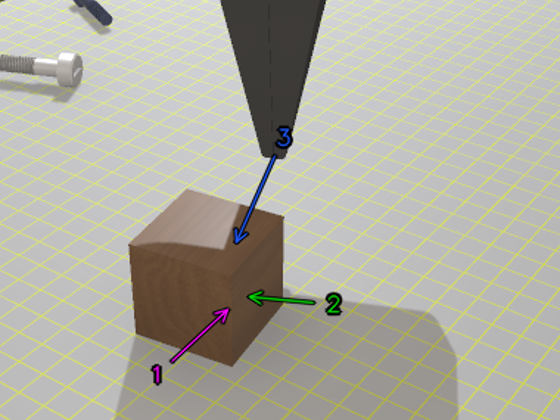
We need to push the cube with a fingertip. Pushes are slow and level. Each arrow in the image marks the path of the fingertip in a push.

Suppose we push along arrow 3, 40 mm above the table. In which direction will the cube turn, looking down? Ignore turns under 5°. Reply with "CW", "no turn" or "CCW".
CW
